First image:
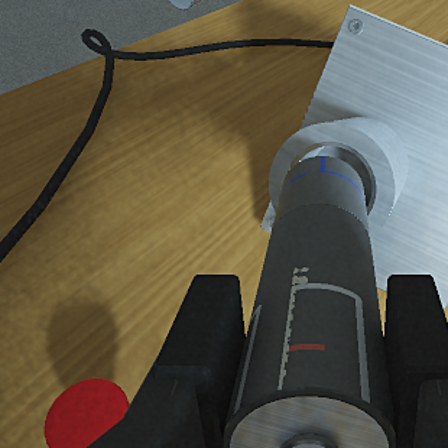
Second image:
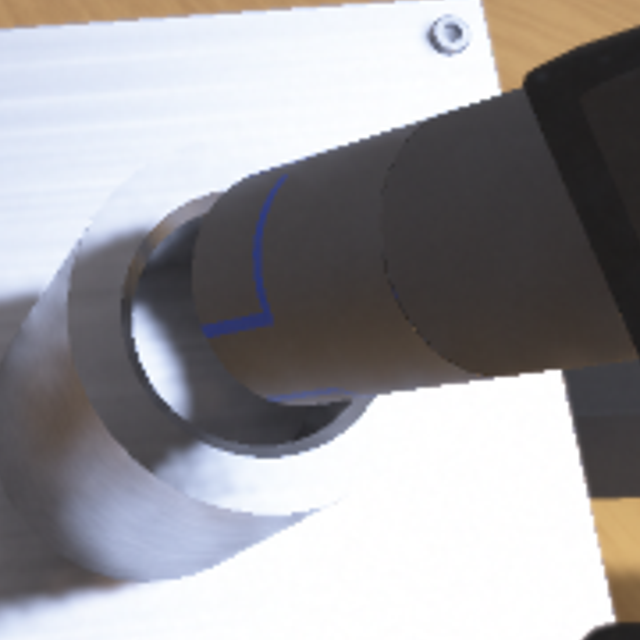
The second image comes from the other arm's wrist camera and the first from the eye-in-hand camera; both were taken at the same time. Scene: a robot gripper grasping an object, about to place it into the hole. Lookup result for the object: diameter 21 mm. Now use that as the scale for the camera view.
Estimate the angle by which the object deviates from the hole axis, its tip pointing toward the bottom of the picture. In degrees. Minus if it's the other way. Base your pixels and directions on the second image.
-6

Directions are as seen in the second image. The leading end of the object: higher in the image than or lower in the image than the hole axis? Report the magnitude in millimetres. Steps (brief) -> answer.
Tip at x=290, y=286, hole at x=257, y=320
Gap along the axis ≈ 9.6 mm
Pushed straight in, it lands at x=259, y=314
Its miss has a component of 5.8 px toward the top of the picture
Scale that way ≈ 10.49 px/mm
Offset = 5.8 / 10.49 = 0.6 mm
Answer: Higher, 0.6 mm
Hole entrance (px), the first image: x=329, y=188
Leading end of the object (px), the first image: x=322, y=193
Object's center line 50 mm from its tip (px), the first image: x=315, y=332
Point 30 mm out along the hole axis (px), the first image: x=296, y=213
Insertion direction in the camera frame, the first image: [0.23, -0.18, 0.96]
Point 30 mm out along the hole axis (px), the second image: x=364, y=223
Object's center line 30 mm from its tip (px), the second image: x=528, y=232
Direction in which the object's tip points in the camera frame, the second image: [-0.44, 0.15, 0.89]
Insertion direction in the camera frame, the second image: [-0.13, 0.29, 0.95]
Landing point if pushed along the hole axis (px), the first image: x=331, y=186

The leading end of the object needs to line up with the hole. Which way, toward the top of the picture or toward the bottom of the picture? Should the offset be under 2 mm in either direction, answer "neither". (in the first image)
neither
